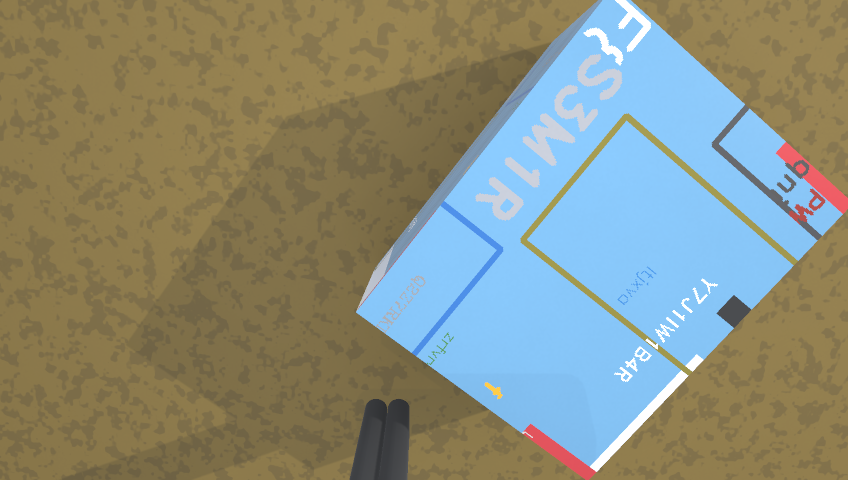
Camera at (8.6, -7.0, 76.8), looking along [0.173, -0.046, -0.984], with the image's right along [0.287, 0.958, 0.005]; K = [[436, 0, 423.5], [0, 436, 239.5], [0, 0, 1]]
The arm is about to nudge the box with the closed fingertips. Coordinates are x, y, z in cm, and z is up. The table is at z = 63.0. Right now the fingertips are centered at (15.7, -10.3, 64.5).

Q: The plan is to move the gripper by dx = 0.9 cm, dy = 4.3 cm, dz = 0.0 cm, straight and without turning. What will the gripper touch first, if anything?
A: The box

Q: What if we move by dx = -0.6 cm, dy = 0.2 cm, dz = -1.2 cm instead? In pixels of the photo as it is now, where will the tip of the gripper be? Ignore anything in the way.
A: (389, 379)

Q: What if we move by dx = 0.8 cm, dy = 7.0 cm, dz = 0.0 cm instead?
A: (616, 376)
